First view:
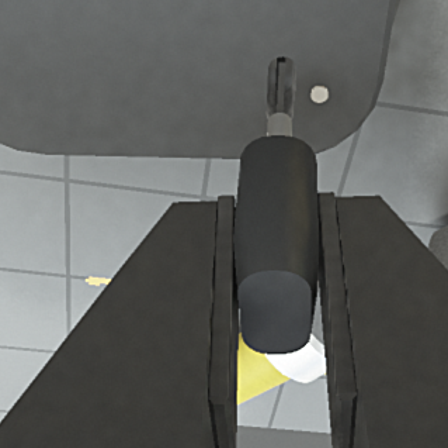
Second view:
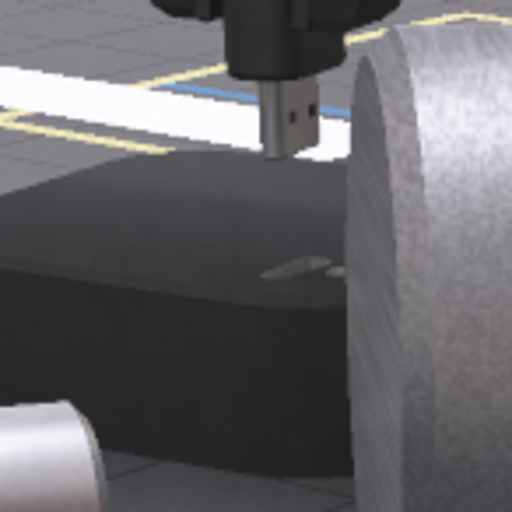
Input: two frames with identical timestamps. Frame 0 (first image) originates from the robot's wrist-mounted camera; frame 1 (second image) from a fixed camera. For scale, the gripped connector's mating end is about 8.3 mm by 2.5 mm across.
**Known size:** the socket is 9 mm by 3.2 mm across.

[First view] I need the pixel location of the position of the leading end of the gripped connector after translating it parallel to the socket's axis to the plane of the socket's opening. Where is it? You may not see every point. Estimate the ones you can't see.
(278, 92)
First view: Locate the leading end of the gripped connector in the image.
(280, 144)
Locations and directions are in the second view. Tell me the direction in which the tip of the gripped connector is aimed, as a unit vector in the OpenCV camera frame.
[0.02, 0.93, 0.37]
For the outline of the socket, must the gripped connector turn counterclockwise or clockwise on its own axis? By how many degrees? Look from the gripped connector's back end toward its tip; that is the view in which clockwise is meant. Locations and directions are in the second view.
clockwise, 4 deg
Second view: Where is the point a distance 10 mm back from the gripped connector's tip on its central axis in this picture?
(285, 34)
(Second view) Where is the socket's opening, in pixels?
(296, 268)
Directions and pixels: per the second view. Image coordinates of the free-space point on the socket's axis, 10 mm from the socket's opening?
(294, 154)
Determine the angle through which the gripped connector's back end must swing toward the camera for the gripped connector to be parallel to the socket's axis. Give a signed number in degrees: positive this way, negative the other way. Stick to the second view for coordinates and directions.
1
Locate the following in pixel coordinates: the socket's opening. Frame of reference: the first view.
(281, 92)
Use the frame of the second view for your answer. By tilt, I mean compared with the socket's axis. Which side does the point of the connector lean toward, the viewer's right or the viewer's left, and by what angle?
The viewer's right, 2°
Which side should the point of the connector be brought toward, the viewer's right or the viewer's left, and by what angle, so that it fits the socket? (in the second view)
The viewer's left, 2°
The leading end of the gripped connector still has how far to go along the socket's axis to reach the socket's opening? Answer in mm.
10 mm
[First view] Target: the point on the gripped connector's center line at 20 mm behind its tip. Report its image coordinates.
(276, 279)
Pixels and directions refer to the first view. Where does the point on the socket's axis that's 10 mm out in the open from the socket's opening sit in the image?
(283, 143)
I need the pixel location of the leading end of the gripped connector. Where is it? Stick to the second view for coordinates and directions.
(291, 151)
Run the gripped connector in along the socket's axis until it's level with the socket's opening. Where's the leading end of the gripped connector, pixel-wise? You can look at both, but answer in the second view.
(293, 267)
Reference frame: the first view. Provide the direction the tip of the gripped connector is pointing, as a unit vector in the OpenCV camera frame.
[0.02, -0.71, 0.70]
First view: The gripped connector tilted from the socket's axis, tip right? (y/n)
yes
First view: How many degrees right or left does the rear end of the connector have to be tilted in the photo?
2° right.
